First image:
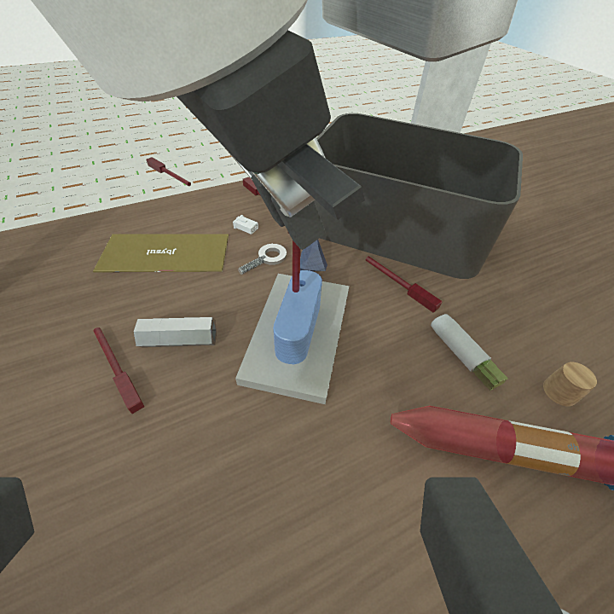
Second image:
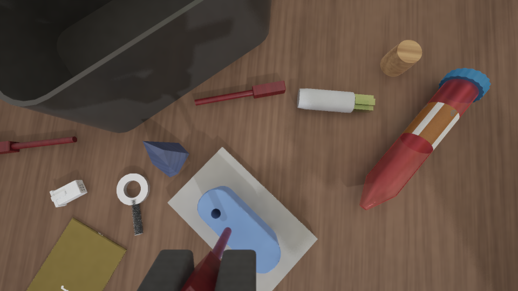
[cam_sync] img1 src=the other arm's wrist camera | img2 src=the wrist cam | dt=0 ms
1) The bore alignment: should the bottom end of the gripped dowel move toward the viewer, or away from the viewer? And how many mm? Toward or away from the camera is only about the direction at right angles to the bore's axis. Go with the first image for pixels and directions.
11 mm away
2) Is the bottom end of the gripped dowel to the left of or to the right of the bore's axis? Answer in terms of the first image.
left
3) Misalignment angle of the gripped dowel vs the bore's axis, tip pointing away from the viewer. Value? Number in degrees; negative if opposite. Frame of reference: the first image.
1
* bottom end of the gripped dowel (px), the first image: (295, 289)
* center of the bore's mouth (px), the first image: (301, 283)
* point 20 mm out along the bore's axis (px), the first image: (301, 259)
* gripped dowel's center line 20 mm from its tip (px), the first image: (296, 266)
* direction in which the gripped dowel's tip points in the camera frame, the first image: [-0.03, 0.65, 0.76]
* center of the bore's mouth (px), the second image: (215, 213)
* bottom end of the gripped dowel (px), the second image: (227, 231)
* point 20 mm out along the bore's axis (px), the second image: (207, 221)
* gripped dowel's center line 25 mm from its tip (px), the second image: (220, 246)
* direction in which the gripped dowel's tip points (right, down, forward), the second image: [-0.01, 0.12, 0.99]
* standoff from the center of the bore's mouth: 5 mm
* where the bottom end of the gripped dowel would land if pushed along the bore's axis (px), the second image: (228, 228)
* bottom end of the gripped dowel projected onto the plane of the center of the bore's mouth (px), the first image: (295, 295)
